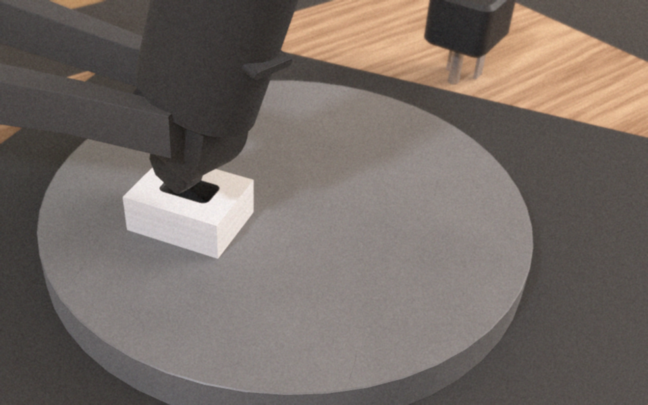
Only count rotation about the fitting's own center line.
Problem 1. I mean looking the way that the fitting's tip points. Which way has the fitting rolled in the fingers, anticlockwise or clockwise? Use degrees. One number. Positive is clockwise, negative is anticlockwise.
+17
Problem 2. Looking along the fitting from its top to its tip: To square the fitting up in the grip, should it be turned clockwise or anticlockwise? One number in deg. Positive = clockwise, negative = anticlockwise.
-17
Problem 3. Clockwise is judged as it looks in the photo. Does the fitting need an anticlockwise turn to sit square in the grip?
yes
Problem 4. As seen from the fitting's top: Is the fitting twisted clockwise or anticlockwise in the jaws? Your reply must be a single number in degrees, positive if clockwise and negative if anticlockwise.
+17
